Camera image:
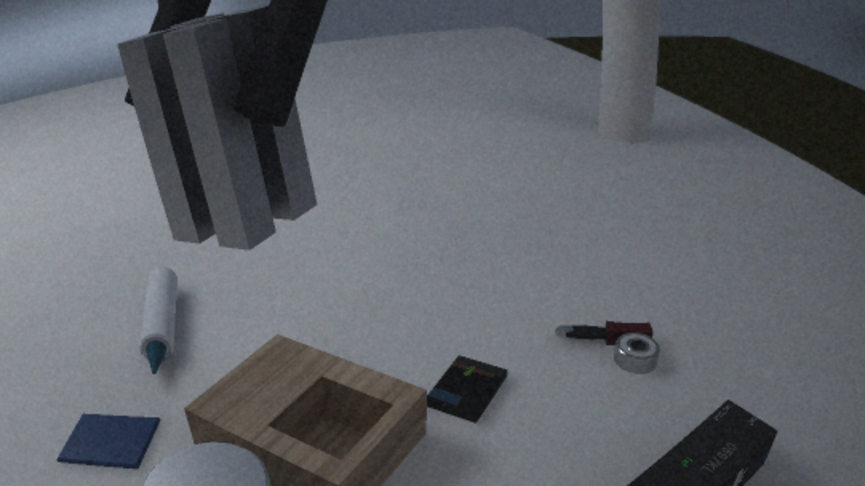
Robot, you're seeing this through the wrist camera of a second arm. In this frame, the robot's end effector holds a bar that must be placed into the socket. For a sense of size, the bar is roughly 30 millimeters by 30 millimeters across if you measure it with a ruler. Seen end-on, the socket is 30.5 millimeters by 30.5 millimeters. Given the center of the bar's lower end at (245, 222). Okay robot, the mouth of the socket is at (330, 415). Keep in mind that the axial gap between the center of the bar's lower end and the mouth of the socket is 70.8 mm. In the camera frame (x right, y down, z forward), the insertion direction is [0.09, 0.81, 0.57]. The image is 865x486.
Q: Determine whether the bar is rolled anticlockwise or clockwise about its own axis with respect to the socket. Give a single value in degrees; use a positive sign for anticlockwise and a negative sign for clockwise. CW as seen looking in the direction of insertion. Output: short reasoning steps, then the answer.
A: Across its tip, its midline runs from (209, 245) to (277, 201)
Matched to the socket, that would run from (208, 245) to (278, 201)
So it's rolled about 1° anticlockwise
Answer: 1
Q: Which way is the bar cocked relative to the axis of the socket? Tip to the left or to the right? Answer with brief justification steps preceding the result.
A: Tip at (245, 222)
50 mm back along its center line: (202, 52)
If it were straight, that would be at (218, 50)
The difference has a component of 17.1 px to the left
At about 3.85 px/mm, that's 17.1 / 3.85 = 4.4 mm
Its top leans asin(4.4 / 50) = 5° that way, so its tip points to the right
Answer: right
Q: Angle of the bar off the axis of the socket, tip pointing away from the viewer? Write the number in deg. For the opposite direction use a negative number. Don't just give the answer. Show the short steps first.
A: If it were straight, the bar would be seen about 65° from end-on
It's seen about 70° from end-on
Its top leans 70 - 65 = 5° away from the viewer, so its tip points toward the viewer
Answer: -5
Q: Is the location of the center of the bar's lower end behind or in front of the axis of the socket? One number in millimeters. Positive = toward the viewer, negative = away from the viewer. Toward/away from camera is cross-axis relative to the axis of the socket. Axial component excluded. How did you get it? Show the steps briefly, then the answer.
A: Tip at (245, 222), socket at (330, 415)
Gap along the axis ≈ 70.8 mm
Pushed straight in, it lands at (277, 409)
Its miss has a component of 13.3 px away from the viewer
Scale that way ≈ 1.94 px/mm
Offset = 13.3 / 1.94 = 6.9 mm
Answer: -6.9
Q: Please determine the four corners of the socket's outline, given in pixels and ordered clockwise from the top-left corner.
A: (267, 425), (321, 376), (393, 404), (341, 460)
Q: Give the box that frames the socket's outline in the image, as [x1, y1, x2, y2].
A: [267, 376, 393, 460]
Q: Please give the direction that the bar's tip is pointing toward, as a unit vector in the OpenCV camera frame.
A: [0.19, 0.84, 0.52]
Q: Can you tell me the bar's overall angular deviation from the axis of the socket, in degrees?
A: 6°
